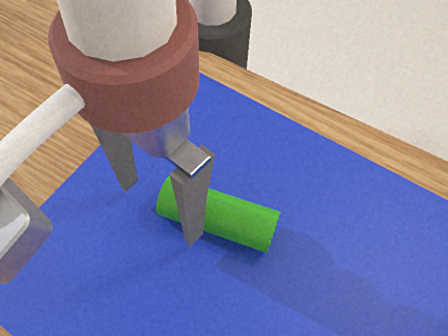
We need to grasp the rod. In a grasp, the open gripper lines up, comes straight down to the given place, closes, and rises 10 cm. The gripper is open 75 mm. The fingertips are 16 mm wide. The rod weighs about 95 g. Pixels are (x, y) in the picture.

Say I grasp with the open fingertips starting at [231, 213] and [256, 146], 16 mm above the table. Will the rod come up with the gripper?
No.
